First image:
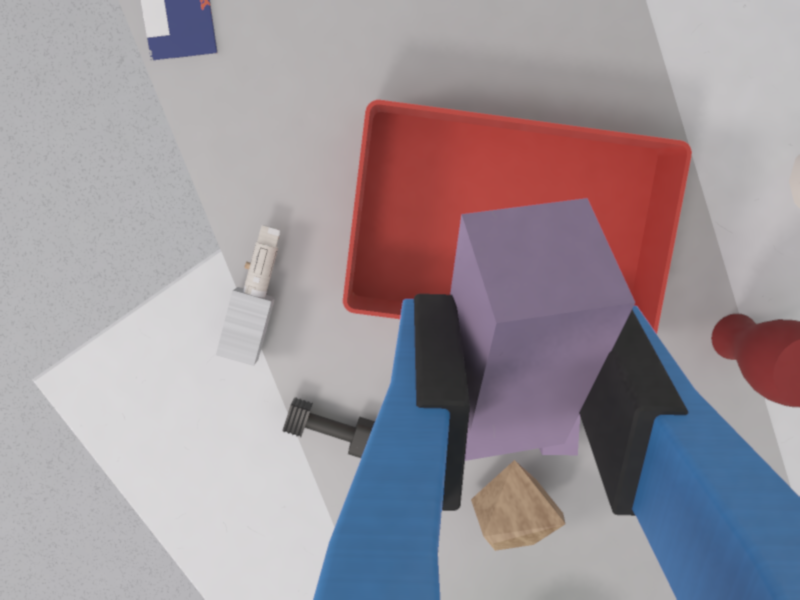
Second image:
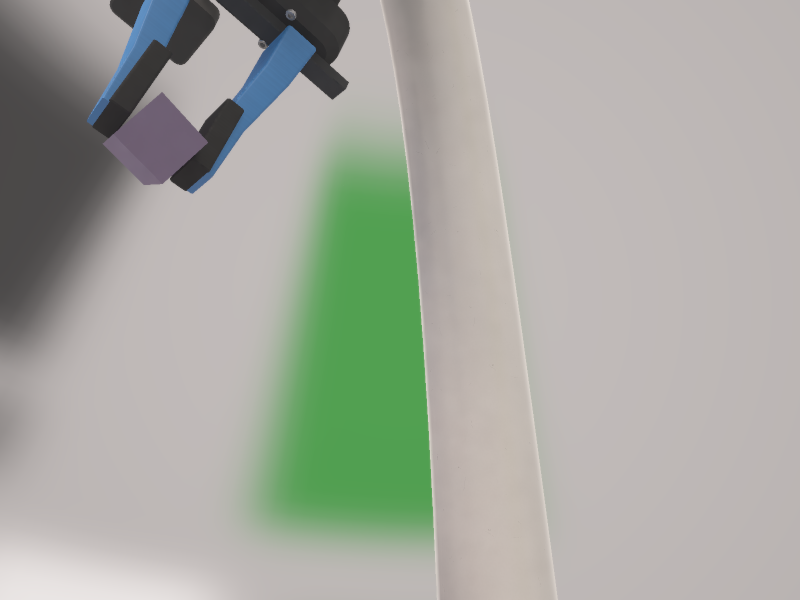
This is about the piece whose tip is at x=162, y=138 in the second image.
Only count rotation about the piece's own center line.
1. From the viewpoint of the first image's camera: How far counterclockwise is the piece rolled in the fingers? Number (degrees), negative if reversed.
12
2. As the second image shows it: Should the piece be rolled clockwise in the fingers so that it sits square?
no
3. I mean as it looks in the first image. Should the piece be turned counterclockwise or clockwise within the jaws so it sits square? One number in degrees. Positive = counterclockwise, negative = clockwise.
-12
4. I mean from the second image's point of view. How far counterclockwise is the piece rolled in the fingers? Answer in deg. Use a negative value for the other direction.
-12
